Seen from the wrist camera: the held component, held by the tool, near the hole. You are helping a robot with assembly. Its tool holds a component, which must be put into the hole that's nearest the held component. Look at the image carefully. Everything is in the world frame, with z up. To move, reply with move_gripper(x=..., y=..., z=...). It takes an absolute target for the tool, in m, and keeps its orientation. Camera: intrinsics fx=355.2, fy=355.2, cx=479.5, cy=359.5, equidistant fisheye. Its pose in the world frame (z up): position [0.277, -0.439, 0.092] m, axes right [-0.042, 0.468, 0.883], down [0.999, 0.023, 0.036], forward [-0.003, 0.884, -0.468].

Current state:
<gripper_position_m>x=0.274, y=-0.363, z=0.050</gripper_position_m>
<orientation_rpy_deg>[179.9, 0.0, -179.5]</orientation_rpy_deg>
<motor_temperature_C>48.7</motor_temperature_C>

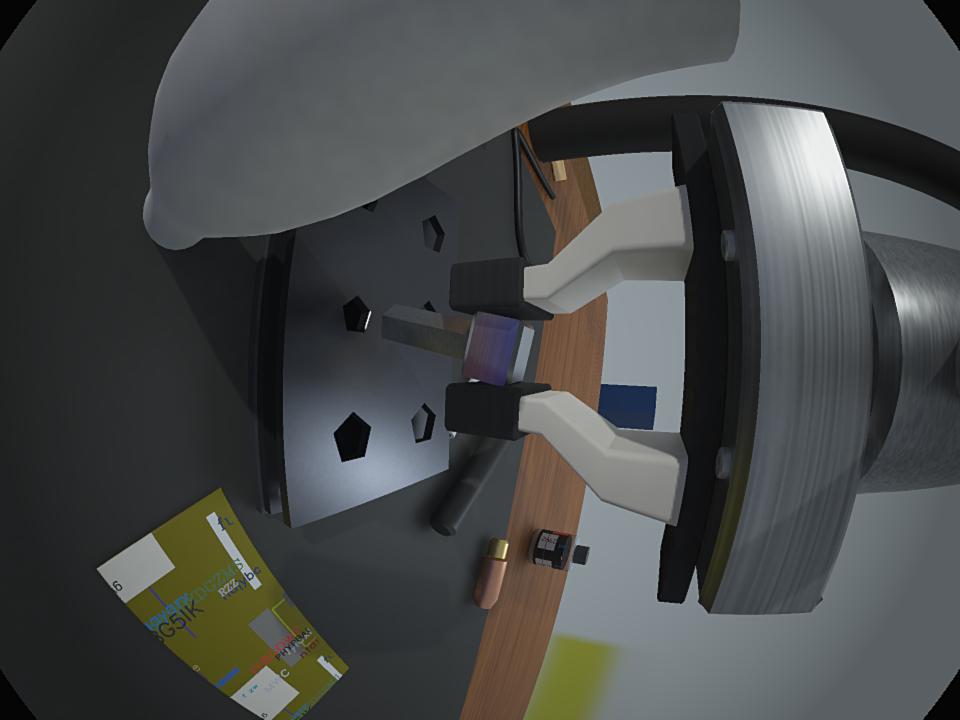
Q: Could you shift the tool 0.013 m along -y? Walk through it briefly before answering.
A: Now at x=0.274, y=-0.363, z=0.050
Move by x=0.000, y=-0.013, z=0.000
x: 0.274 + 0.000 = 0.274
y: -0.363 - 0.013 = -0.376
z: 0.050 + 0.000 = 0.050
Final answer: move_gripper(x=0.274, y=-0.376, z=0.050)
